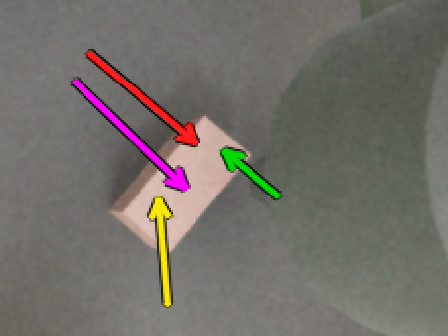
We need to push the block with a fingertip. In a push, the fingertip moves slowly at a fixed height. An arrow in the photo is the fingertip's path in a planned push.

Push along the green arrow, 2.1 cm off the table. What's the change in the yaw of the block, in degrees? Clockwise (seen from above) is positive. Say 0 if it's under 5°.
-25
